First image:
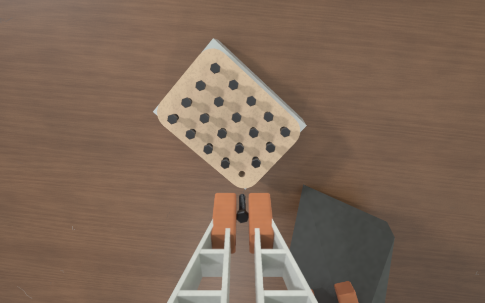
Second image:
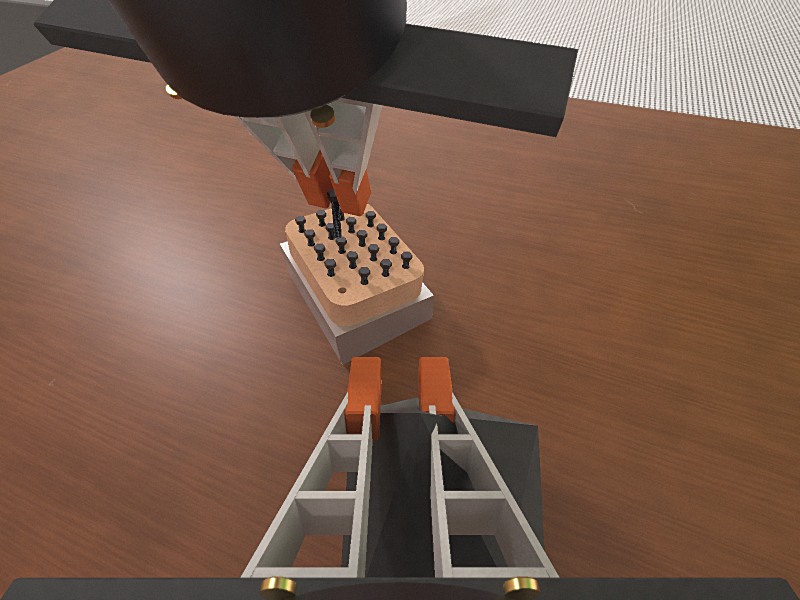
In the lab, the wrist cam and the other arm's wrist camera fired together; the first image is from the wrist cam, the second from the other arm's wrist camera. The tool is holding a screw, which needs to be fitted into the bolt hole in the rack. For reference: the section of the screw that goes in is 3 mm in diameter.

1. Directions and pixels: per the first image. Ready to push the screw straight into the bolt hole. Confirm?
Yes. It's lined up and straight, so guide it straight in.
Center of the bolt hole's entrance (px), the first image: [241, 174]
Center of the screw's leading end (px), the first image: [242, 196]
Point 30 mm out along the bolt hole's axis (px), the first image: [242, 194]
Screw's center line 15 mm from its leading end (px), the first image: [242, 211]
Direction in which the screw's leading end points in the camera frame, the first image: [-0.01, -0.26, 0.97]
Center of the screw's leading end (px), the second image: [338, 236]
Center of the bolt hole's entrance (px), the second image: [342, 290]
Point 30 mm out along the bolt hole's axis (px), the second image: [338, 238]
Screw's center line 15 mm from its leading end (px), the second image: [335, 204]
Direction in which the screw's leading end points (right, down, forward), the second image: [-0.05, 0.65, 0.76]
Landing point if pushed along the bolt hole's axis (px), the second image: [342, 290]
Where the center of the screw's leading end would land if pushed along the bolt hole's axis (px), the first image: [241, 174]
